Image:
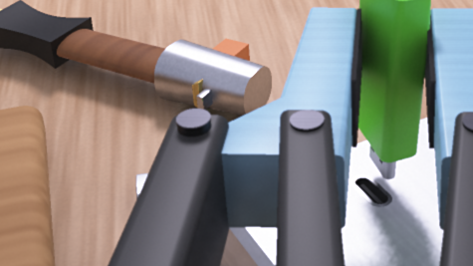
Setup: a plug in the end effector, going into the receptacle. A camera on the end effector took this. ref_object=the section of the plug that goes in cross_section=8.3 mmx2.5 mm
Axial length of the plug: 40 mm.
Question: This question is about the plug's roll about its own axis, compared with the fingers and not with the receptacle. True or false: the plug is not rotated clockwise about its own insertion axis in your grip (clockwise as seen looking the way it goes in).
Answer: True
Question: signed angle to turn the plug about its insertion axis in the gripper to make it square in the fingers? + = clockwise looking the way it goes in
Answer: +26°
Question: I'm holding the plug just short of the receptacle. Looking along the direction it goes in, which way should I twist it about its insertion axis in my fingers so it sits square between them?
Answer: Clockwise
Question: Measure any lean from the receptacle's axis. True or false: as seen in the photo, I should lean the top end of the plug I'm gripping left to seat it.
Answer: True
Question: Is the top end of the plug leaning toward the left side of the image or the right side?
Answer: Right side
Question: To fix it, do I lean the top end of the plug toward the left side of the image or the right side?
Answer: Left side
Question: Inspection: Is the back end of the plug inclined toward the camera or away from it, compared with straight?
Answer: The back end is inclined 4° toward the camera.
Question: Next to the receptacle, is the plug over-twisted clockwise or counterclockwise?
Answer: clockwise
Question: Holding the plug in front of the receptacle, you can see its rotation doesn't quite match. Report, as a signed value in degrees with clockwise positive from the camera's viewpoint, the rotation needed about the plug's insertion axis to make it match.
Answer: -9 degrees
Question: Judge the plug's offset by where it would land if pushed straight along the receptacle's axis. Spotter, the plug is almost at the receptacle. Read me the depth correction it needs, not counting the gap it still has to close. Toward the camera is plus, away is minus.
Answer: +3.8 mm
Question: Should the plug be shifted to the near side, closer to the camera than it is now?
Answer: Yes
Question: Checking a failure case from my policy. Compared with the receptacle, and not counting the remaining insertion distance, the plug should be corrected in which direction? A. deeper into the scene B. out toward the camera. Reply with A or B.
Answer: B
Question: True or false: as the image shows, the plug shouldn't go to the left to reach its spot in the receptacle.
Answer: False
